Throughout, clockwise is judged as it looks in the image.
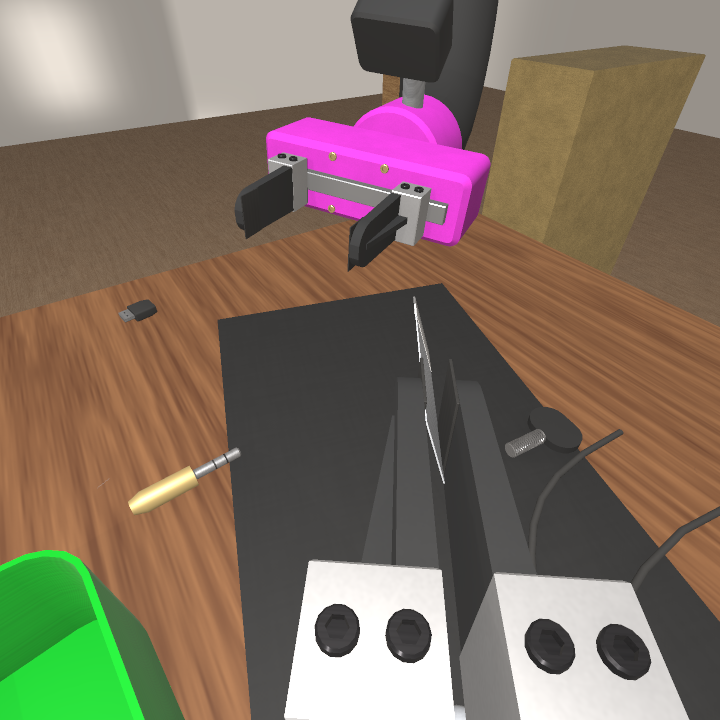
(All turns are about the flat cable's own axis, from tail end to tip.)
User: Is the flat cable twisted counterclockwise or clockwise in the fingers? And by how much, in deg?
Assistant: Counterclockwise, 18 deg
